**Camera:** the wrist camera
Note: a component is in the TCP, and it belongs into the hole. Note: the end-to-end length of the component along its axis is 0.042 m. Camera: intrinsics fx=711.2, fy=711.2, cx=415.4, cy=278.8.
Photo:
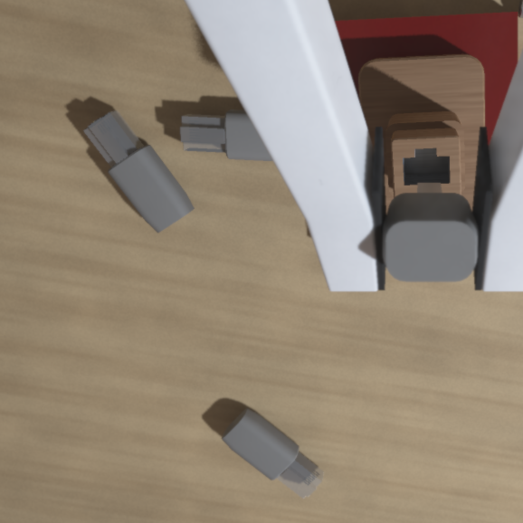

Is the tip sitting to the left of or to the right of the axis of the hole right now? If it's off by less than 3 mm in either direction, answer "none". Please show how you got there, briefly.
Tip at (429, 207), hole at (426, 170)
Gap along the axis ≈ 33.6 mm
Pushed straight in, it lands at (426, 177)
Its miss has a component of 0.4 px to the right
Scale that way ≈ 3.78 px/mm
Offset = 0.4 / 3.78 = 0.1 mm
Final answer: none

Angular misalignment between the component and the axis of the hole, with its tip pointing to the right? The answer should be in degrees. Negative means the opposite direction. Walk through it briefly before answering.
Tip at (429, 207)
30 mm back along its center line: (429, 236)
If it were straight, that would be at (431, 246)
The difference has a component of 1.9 px to the left
At about 5.56 px/mm, that's 1.9 / 5.56 = 0.3 mm
Its back end leans asin(0.3 / 30) = 1° that way, so its tip points to the right
Final answer: 1

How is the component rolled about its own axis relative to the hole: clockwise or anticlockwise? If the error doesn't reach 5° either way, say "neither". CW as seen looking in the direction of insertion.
neither

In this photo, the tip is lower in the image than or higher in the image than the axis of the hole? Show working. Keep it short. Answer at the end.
Tip at (429, 207), hole at (426, 170)
Gap along the axis ≈ 33.6 mm
Pushed straight in, it lands at (426, 177)
Its miss has a component of 7.2 px toward the bottom of the picture
Scale that way ≈ 3.75 px/mm
Offset = 7.2 / 3.75 = 1.9 mm
Final answer: lower

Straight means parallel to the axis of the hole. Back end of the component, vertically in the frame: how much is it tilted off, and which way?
3°, up

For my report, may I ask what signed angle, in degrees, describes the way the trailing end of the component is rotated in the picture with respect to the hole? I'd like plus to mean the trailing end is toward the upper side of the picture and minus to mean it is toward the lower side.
+3°
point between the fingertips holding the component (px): (429, 258)
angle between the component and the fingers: 54°
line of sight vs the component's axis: 10°
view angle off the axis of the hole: 11°
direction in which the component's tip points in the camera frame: [0.01, -0.27, 0.96]
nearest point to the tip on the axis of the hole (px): (428, 199)
